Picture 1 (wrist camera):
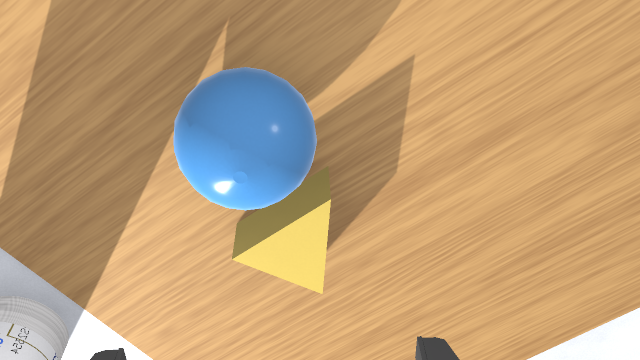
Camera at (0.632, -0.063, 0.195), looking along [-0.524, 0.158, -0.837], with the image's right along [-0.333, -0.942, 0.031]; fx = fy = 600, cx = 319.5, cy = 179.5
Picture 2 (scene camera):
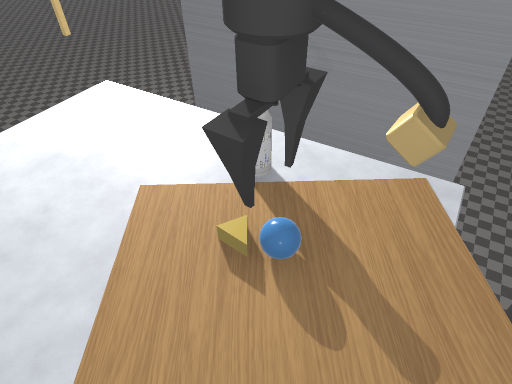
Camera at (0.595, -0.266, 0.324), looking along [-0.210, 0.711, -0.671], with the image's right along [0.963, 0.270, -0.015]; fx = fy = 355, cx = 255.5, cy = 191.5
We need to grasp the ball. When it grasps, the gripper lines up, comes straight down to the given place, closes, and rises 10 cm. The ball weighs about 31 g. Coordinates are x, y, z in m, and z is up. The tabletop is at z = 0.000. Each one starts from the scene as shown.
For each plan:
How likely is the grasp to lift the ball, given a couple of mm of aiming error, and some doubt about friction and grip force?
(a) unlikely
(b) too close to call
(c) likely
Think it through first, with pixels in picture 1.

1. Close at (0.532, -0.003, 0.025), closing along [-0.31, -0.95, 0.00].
Open fingertips: (143, 192) and (328, 185)
Their height above the table: 0.025 m
Way in: clear.
The fingers overlap it by 0.016 m from their tips.
They meet a corner or a slope.
That's too steep for friction to hold.
Answer: a

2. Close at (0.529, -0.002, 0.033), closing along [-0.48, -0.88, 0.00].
Open fingertips: (137, 199) and (327, 221)
Their height above the table: 0.033 m
Way in: clear.
The fingers overlap it by 0.004 m from their tips.
They only catch its edge, so the first finger pushes it aside.
Answer: a
